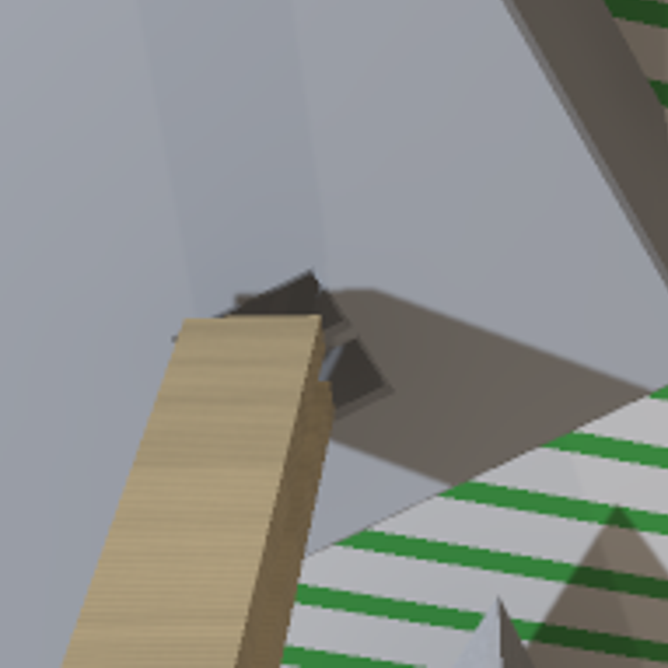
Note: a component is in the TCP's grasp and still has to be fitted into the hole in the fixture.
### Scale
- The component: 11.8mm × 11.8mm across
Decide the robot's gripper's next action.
Swing the component's tail end 11° toward the camera, pivoting on its leading end. Twist it 25° counterclockwise, as seen from its tail end. Move the component 1.9 mm right and 2.0 mm away from the camera. Then guide it straight in.

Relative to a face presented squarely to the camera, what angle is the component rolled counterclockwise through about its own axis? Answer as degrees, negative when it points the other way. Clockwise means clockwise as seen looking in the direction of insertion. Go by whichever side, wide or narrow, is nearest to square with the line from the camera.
19

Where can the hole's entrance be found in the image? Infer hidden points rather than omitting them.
(284, 365)

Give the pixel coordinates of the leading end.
(261, 367)

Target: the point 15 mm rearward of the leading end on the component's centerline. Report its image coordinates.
(220, 510)

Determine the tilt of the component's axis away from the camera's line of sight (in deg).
47

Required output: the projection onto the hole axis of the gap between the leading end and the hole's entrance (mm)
3.8

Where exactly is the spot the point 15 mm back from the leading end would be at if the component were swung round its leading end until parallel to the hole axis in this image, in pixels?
(226, 482)

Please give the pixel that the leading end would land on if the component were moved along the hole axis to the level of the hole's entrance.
(268, 341)

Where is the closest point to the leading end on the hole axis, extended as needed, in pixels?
(276, 391)
